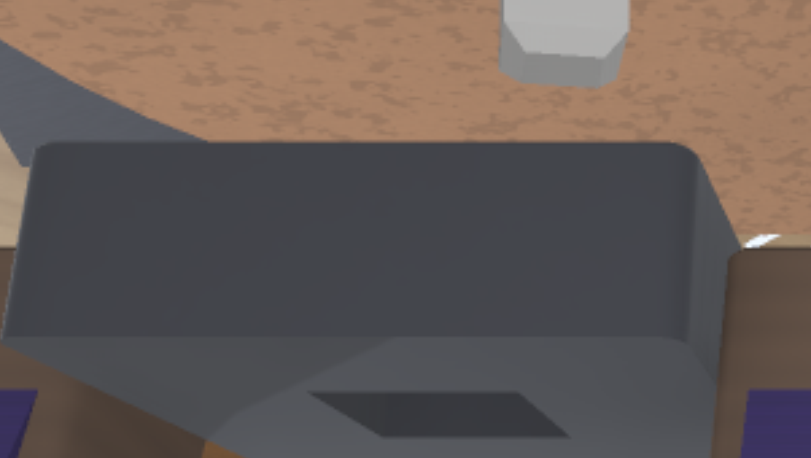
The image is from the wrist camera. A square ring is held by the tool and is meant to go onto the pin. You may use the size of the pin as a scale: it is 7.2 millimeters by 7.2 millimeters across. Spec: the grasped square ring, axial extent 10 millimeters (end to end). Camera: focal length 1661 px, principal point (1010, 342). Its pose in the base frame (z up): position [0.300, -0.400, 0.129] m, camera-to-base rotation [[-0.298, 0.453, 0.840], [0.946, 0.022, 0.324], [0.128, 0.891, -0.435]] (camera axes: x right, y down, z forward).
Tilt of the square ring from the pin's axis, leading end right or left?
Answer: right

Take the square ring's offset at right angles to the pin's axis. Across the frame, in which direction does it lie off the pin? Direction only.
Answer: left

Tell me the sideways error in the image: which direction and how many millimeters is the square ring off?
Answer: Left, 6 mm

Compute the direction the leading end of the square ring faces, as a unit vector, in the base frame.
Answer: [-0.21, 0.07, -0.98]

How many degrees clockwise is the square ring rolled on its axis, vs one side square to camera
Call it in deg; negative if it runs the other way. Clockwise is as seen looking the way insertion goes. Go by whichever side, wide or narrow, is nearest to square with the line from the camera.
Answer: -19.2

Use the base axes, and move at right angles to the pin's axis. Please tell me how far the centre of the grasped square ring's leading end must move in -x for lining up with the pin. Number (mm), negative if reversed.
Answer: 2

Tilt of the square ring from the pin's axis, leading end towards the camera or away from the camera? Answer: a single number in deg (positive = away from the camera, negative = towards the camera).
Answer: 0.1

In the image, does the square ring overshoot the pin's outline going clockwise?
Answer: No.

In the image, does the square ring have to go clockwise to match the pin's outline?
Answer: Yes.

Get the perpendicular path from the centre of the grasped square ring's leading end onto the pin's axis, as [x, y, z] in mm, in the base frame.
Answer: [-1.7, 5.5, 0.4]

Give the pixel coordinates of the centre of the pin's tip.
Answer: (562, 70)

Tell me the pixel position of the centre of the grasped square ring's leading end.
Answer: (463, 249)

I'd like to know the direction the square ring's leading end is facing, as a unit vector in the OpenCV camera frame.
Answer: [0.00, -0.96, 0.27]

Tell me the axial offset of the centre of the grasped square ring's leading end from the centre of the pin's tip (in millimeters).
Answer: 11 mm

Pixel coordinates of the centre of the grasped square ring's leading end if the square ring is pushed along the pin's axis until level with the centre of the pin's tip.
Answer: (466, 75)
